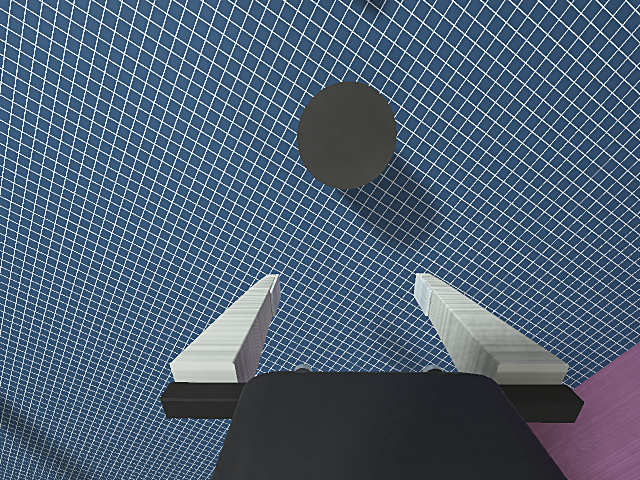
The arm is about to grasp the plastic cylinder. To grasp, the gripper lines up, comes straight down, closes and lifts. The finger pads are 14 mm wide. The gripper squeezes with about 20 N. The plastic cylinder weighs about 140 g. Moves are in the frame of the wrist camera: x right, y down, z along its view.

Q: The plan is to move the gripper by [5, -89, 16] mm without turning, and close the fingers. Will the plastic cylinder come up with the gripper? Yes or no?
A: Yes

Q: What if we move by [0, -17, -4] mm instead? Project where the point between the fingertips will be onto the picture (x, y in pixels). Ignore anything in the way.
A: [347, 253]

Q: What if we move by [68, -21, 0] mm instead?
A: [472, 246]
